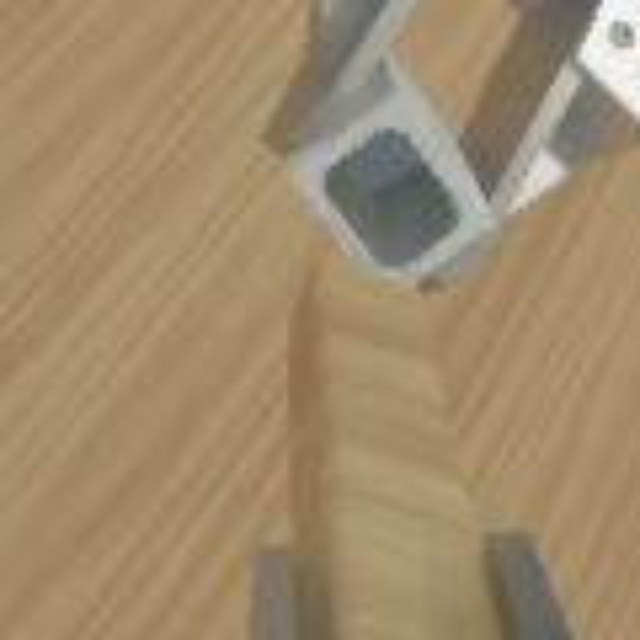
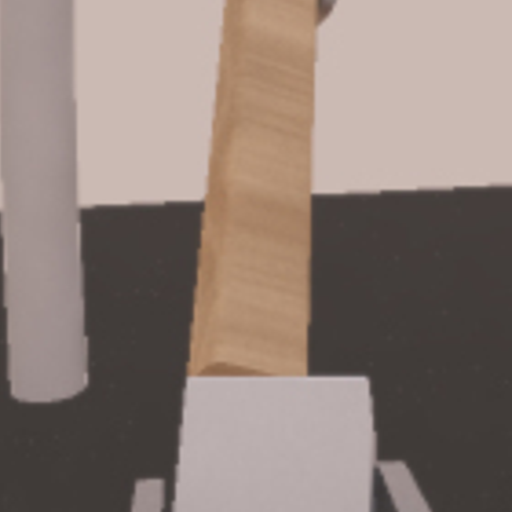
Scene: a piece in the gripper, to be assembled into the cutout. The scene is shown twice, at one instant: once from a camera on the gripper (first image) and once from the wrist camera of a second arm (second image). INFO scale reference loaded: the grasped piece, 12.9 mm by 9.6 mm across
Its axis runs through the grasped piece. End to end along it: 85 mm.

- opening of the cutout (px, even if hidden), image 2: (284, 403)
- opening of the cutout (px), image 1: (391, 200)
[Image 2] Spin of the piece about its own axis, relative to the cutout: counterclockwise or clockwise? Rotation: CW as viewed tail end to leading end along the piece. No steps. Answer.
counterclockwise
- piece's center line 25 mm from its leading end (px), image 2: (257, 203)
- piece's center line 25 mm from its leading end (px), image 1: (364, 399)
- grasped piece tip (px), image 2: (246, 384)
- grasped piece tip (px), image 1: (352, 312)
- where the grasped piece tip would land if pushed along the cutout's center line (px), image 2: (243, 435)
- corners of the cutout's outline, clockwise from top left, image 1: (313, 180), (393, 119), (469, 220), (389, 280)
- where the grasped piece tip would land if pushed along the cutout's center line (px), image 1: (350, 294)
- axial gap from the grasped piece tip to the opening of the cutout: 6 mm
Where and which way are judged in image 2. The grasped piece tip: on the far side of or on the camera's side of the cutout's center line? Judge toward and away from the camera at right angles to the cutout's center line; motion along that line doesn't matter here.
far side
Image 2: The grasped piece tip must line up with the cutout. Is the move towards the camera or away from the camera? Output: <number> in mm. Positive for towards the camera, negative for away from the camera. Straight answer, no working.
11
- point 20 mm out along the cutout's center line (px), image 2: (290, 240)
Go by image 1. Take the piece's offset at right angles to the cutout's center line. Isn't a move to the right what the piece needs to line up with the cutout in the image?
Yes
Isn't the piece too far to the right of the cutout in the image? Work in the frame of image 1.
No
